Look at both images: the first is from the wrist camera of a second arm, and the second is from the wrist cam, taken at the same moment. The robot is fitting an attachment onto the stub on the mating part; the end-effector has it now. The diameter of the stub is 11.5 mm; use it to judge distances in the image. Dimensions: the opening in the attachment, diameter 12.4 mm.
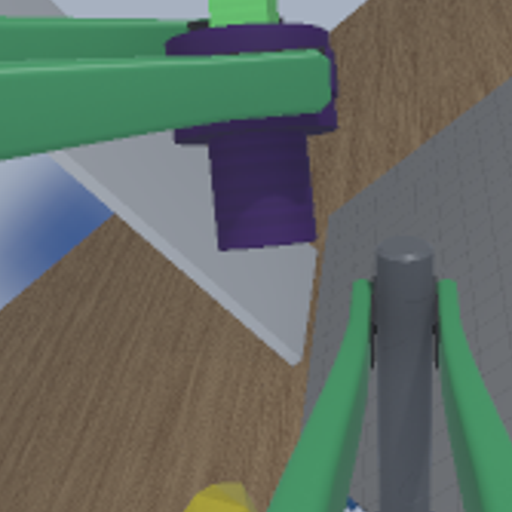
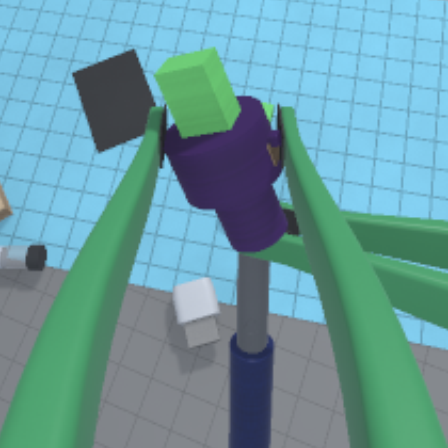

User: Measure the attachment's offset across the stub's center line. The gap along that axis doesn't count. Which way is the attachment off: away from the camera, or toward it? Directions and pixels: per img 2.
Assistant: toward
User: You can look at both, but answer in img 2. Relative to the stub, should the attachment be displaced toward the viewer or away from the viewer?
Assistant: Away from the viewer
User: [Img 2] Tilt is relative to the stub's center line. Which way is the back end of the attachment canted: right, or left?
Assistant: It's canted left.
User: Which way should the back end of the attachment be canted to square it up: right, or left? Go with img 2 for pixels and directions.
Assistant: It should be canted right.
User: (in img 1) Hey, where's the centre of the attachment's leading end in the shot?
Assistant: [268, 245]
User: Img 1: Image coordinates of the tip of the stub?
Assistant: [404, 245]
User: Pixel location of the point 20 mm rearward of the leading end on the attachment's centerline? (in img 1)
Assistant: [257, 138]
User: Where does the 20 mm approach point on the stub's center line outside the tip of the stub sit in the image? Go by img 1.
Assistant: [404, 146]
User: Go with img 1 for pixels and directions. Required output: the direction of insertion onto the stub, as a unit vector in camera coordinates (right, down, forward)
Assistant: [0.00, 0.94, 0.35]
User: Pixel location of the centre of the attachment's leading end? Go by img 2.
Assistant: [258, 232]
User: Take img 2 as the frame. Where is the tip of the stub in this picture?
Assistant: [255, 191]
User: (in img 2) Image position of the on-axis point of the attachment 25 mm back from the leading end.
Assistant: [228, 163]
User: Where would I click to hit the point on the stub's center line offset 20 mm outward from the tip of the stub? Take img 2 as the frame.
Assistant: [256, 138]
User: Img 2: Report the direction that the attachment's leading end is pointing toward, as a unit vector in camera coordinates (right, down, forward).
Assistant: [0.36, 0.87, 0.33]
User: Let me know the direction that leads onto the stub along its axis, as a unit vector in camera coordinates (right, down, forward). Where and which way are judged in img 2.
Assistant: [0.00, 0.93, 0.38]
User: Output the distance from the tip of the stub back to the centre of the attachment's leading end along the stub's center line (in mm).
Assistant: 3.3
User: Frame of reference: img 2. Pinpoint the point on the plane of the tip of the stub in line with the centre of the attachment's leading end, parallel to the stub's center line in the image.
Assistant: [258, 241]
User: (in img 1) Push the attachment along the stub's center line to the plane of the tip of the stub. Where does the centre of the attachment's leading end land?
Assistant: [269, 262]
